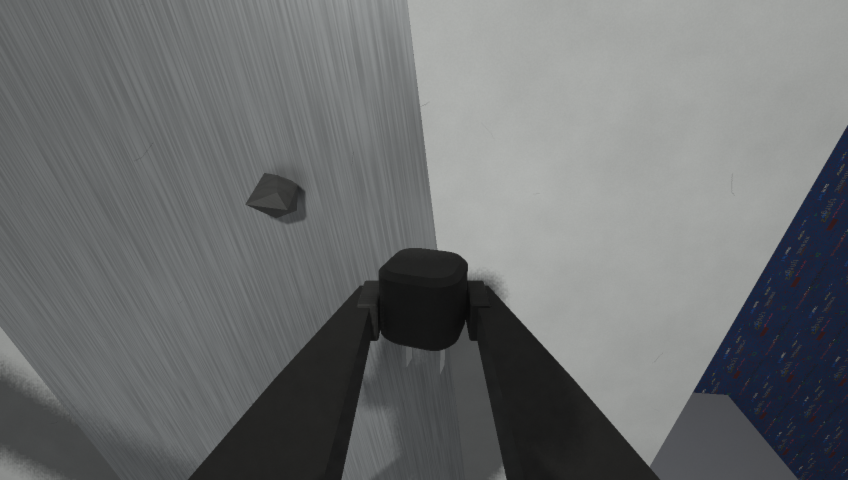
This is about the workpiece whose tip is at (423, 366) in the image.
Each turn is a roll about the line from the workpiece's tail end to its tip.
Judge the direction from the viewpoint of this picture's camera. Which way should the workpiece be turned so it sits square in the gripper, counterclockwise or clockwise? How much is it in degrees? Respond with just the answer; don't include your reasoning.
18° counterclockwise
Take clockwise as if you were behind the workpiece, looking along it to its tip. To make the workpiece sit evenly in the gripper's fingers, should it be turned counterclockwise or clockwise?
counterclockwise
